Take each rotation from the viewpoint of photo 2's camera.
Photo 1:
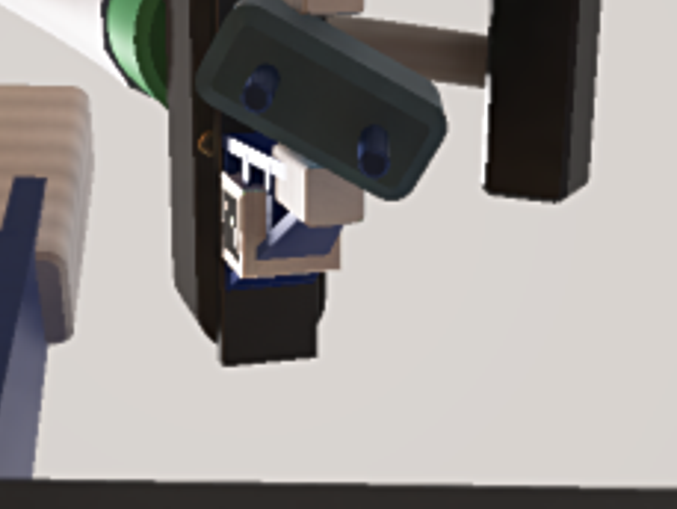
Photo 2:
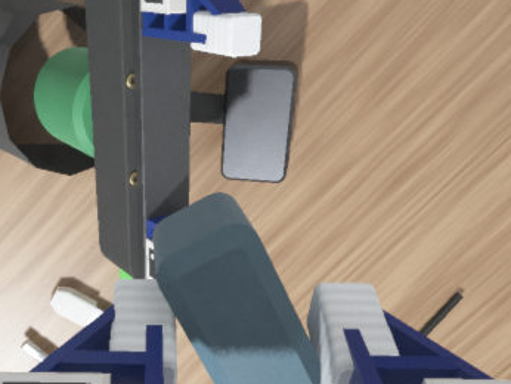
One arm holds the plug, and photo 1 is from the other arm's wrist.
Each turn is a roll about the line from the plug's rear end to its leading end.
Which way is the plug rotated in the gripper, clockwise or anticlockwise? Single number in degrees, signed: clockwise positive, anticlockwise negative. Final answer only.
-30

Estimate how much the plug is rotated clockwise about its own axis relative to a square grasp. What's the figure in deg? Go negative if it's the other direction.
-30
